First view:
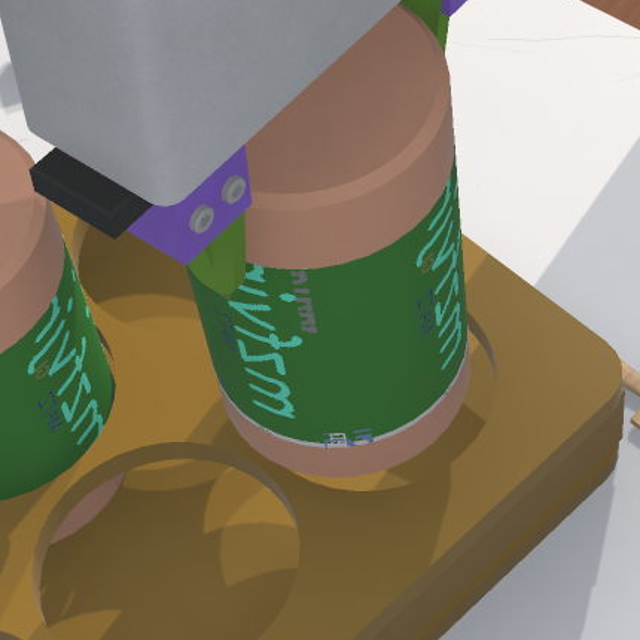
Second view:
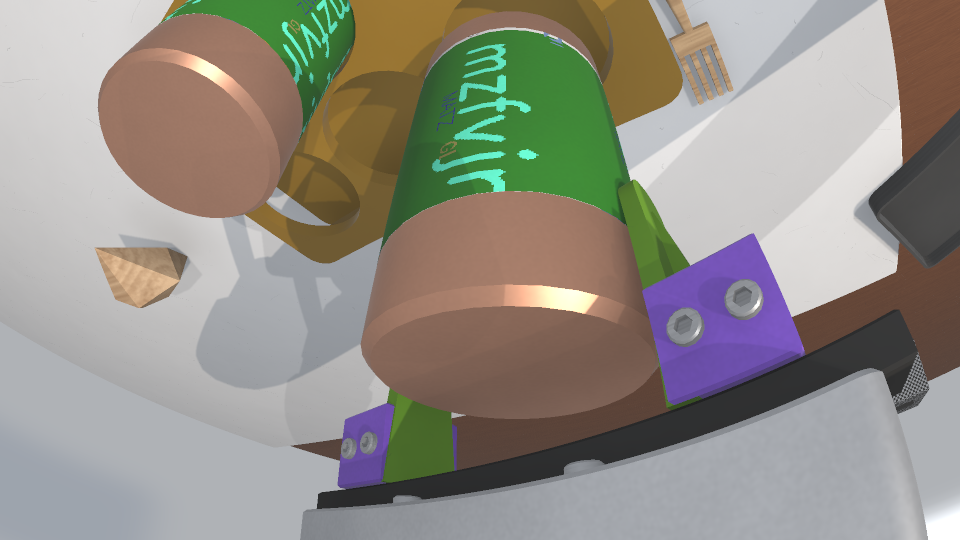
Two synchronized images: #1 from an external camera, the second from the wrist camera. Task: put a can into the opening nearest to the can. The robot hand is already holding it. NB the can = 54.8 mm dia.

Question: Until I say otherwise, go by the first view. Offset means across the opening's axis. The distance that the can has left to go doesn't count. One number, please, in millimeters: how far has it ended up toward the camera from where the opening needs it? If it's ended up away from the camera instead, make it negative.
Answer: +6 mm

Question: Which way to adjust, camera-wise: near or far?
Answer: Far.

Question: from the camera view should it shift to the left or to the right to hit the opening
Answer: to the right

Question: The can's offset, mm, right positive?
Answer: -5 mm

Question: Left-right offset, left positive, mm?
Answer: 5 mm
